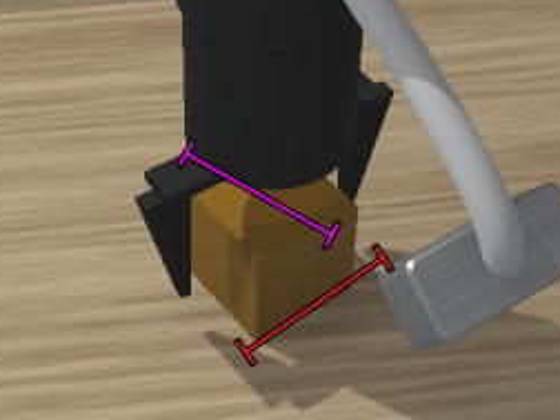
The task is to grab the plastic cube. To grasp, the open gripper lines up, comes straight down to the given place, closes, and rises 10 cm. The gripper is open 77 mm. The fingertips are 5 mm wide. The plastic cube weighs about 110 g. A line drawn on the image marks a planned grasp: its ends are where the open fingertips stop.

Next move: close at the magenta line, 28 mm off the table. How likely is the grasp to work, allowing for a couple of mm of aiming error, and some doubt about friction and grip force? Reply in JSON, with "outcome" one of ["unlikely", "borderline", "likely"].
{"outcome": "unlikely"}
